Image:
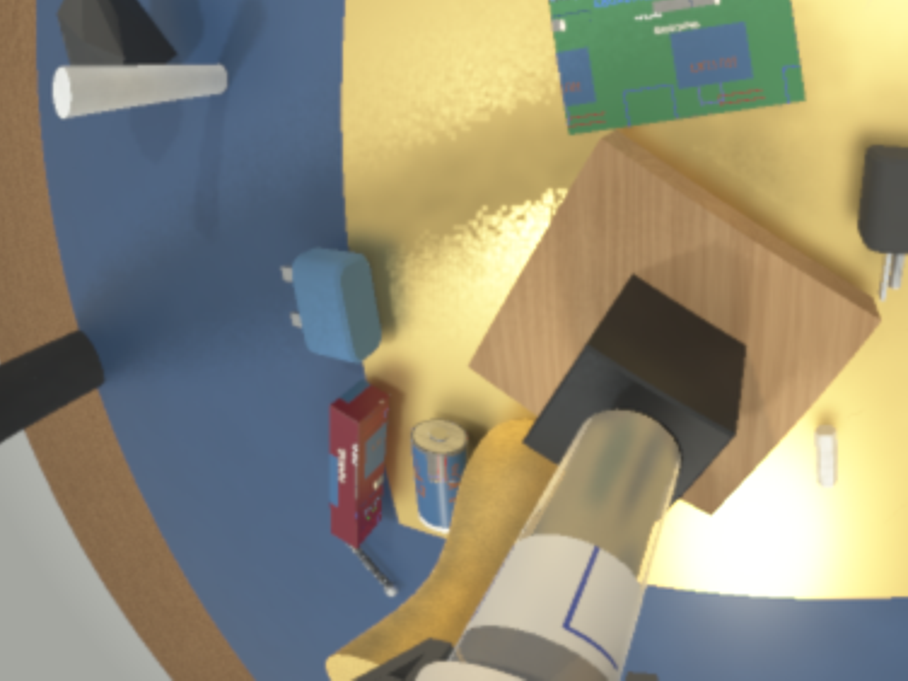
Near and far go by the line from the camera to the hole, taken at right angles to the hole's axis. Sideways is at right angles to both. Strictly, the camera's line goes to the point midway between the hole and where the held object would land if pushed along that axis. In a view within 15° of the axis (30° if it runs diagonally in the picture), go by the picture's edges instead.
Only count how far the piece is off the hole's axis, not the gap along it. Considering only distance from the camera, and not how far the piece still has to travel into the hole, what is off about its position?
It is too close to the camera
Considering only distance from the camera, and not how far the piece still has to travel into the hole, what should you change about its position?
Move it farther from the camera
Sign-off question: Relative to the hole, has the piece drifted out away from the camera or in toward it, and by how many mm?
In toward the camera, 9 mm
